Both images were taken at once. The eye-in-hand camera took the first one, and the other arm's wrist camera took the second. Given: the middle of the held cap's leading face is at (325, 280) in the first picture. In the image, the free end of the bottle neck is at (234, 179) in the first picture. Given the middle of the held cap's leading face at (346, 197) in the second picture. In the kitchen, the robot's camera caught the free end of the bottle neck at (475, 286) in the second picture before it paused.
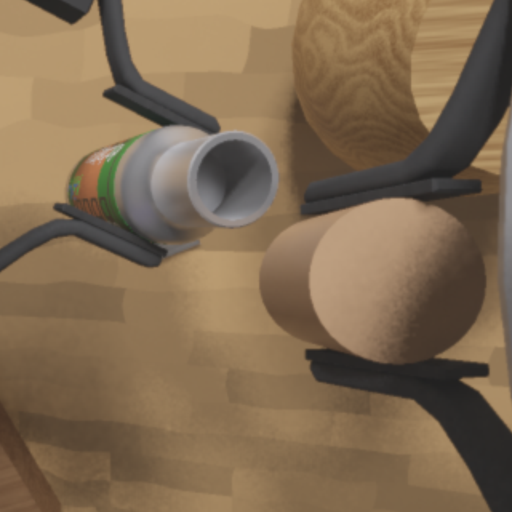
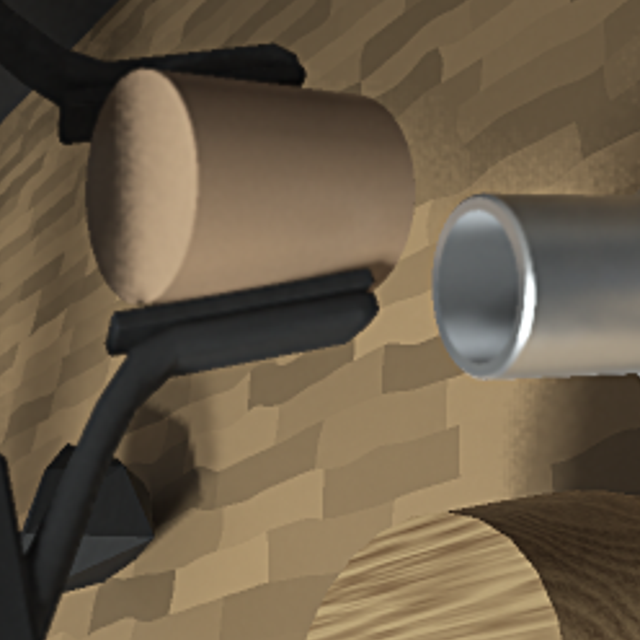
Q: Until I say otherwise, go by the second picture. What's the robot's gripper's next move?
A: Tilt the held cap's rear end 15° further from the camera, pivoting on its leading end. Shift the held cap 7.6 mm toward the bottom of the picture and 18.9 mm nearer to the camera. Then guide it straight on.
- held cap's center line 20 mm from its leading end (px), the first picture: (386, 281)
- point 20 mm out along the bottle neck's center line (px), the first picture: (314, 171)
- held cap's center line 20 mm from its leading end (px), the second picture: (161, 189)
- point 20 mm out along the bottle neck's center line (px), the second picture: (232, 290)
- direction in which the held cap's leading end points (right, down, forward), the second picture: [0.84, 0.00, 0.55]
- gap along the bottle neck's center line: 2.6 mm
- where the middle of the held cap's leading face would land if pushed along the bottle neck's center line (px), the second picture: (371, 198)
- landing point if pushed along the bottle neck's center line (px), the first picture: (314, 279)
